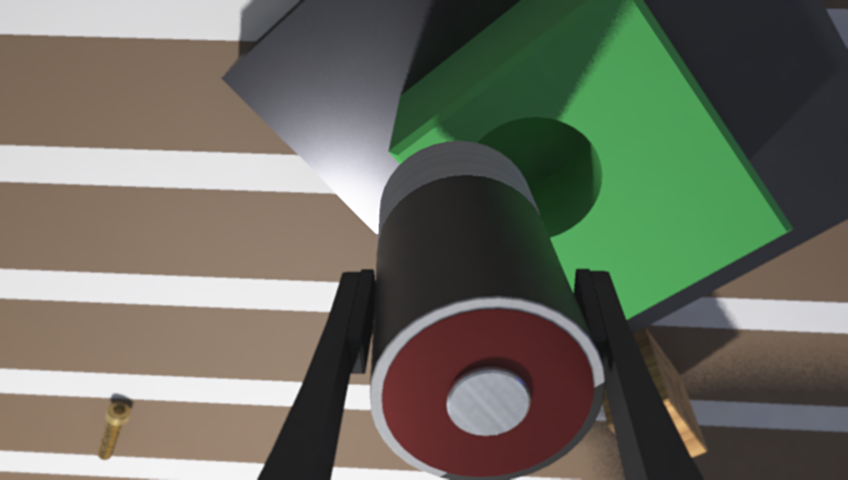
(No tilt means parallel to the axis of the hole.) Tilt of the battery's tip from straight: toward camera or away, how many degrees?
Away, 4.9°
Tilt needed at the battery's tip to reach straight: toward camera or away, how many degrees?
Toward, 4.9°
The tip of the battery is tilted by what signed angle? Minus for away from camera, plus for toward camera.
-4.9°
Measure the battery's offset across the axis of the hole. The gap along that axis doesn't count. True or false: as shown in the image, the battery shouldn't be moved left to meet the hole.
True
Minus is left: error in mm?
-17.7 mm
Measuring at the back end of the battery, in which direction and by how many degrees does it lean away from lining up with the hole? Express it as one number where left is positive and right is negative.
-5.5°
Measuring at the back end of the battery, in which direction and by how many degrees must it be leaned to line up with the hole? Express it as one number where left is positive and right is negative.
+5.5°
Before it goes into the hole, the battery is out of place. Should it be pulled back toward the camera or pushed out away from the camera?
Pushed out
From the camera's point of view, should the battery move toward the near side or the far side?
Toward the far side.
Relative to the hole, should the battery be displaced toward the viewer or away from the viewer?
Away from the viewer
